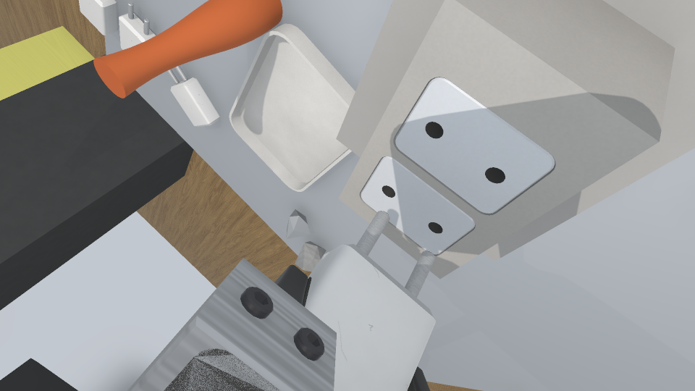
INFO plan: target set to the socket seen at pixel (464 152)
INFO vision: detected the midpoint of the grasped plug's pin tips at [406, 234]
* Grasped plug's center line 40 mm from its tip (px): [341, 352]
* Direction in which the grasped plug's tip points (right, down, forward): [0.49, -0.67, 0.56]
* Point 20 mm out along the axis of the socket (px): [430, 201]
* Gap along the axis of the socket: 9.7 mm
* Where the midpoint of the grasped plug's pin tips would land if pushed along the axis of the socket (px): [421, 214]
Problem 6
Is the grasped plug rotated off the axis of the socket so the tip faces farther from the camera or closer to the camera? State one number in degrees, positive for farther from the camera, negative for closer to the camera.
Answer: -1
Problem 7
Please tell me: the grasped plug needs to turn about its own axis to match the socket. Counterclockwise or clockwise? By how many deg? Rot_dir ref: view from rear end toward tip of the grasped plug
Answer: Counterclockwise, 13 deg
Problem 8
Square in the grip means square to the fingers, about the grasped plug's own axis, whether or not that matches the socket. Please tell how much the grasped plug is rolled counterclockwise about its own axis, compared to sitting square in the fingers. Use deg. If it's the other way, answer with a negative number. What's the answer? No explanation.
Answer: 0
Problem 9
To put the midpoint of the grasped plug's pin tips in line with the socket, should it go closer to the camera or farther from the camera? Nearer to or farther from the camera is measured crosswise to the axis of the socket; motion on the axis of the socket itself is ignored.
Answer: Closer
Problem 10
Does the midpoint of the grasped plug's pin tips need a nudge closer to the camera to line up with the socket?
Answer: Yes
